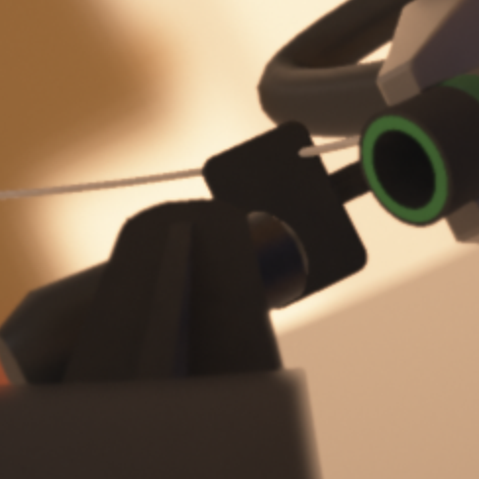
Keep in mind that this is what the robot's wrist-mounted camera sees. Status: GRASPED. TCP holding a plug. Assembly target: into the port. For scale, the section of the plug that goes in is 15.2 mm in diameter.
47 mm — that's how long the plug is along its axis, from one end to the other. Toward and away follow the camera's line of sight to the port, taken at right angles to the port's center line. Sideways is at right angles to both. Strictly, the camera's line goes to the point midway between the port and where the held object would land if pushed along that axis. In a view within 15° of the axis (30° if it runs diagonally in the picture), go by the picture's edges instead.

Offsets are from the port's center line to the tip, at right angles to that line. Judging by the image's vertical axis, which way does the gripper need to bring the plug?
Up
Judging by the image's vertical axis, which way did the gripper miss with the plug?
Down
